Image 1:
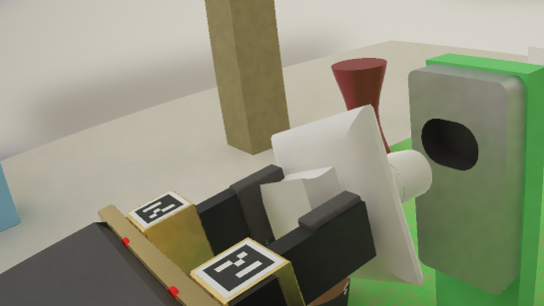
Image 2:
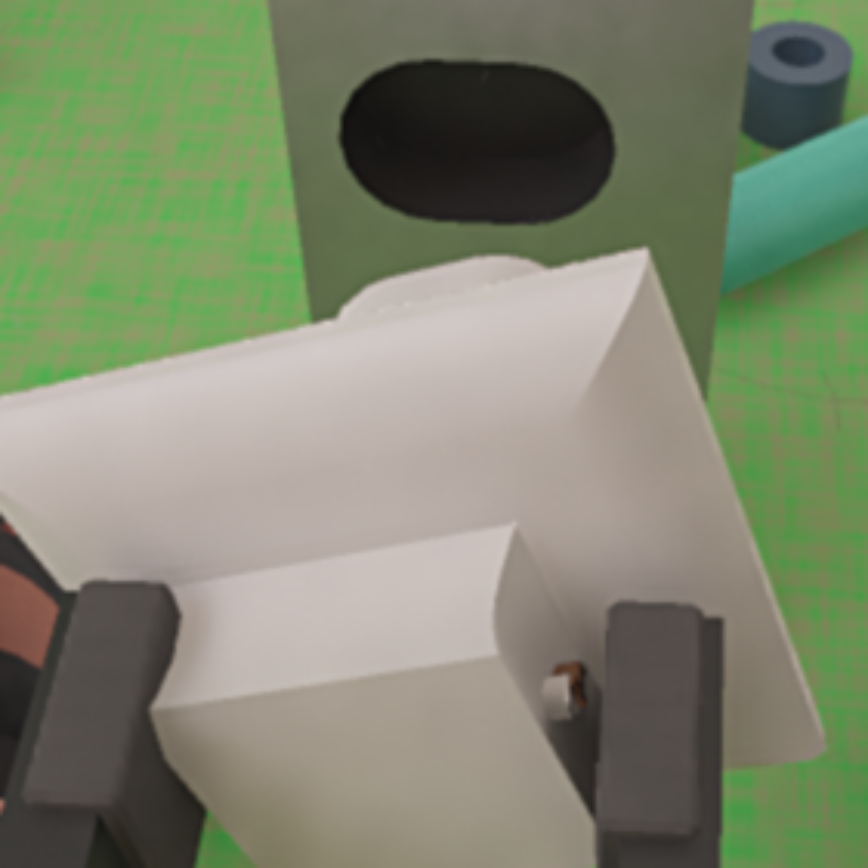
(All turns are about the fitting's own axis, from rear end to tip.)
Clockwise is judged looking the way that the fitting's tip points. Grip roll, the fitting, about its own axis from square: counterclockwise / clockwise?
Counterclockwise
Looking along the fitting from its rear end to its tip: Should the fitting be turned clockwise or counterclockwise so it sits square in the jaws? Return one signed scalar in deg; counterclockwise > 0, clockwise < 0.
-18
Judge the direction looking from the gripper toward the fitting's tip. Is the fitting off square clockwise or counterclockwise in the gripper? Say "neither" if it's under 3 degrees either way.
Counterclockwise
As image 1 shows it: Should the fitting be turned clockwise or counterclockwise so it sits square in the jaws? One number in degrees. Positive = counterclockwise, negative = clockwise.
-18
